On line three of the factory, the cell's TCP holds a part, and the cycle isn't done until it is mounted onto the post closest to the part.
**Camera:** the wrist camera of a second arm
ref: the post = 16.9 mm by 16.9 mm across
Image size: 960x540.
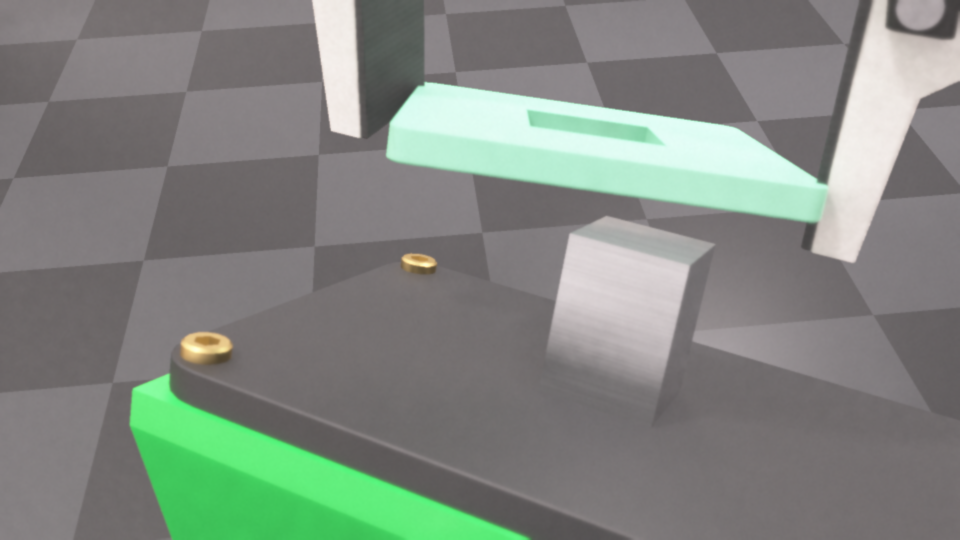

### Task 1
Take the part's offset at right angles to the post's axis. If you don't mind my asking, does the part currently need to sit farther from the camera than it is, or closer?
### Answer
closer

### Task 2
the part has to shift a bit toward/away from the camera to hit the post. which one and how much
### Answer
toward, 2.4 mm

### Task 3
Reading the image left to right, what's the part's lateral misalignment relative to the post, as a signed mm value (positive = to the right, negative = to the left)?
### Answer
-10.3 mm

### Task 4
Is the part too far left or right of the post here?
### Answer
left

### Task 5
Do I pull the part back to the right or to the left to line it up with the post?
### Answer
right
